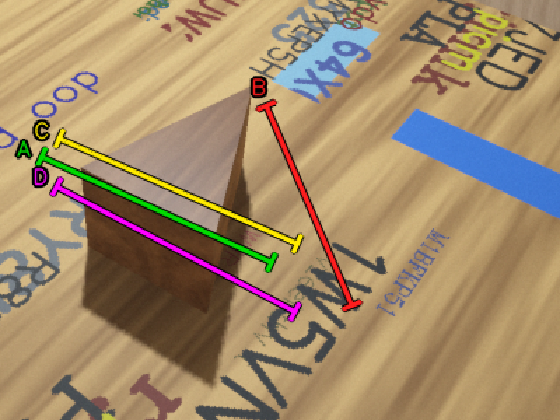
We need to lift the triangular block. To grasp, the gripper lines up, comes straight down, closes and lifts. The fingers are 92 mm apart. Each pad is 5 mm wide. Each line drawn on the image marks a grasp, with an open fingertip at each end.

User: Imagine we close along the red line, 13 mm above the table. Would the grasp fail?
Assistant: Yes.
